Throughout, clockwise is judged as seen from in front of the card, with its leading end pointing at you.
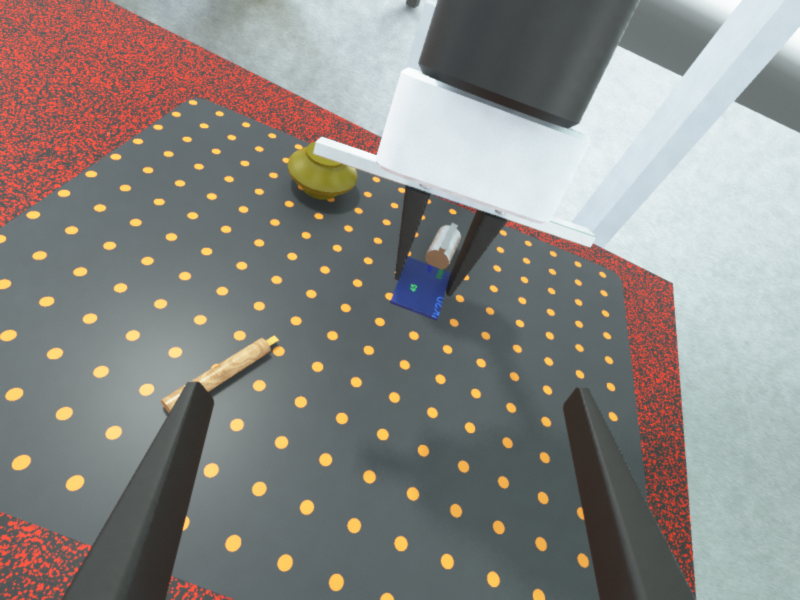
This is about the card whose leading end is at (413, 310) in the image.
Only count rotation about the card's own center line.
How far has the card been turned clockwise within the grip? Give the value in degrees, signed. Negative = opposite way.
-2

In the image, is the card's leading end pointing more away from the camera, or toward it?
toward
